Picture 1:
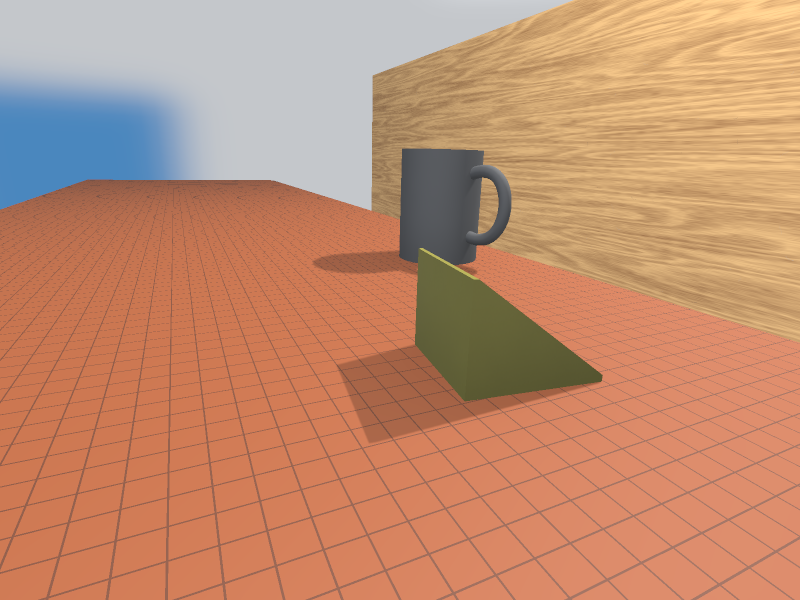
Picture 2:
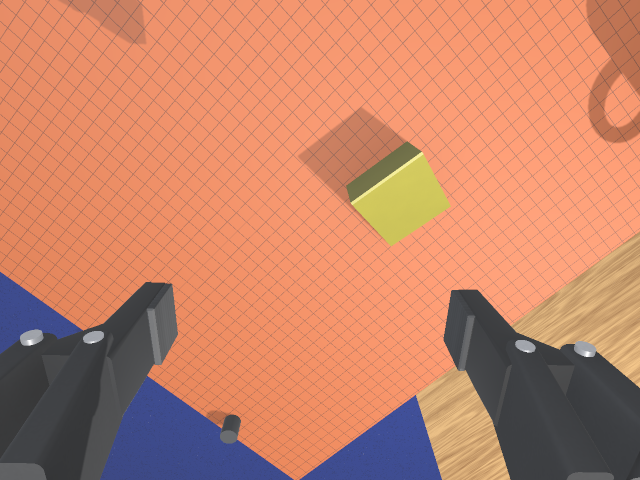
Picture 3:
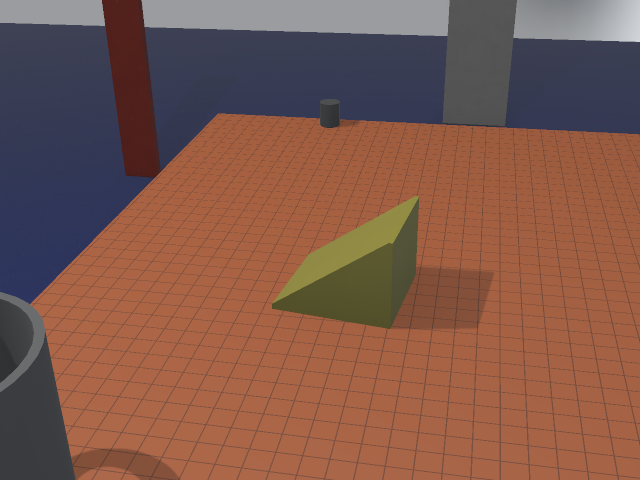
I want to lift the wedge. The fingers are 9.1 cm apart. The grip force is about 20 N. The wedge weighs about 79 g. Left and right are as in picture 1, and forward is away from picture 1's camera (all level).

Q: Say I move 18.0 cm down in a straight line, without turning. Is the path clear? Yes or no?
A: No
